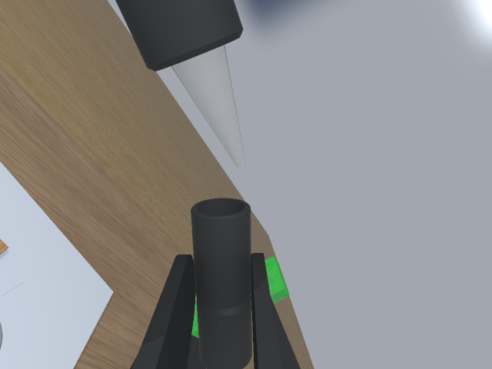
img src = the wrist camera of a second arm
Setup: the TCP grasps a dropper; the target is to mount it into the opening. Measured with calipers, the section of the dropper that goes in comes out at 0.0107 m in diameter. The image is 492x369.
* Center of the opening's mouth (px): (220,206)
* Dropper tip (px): (241,164)
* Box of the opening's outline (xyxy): [195, 198, 245, 215]
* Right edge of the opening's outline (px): (245,205)
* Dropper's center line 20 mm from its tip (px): (204,71)
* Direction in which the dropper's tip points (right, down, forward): [0.34, 0.84, 0.42]
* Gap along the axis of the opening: 1.2 cm
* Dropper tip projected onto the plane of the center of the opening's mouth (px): (242,219)
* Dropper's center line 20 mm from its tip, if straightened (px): (239,65)
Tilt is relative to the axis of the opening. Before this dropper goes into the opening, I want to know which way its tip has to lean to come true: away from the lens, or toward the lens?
Toward the lens
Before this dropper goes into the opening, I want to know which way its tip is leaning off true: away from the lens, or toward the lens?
Away from the lens
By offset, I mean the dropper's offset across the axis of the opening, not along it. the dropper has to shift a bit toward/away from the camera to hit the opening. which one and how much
away, 9 mm
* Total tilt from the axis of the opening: 22.0°
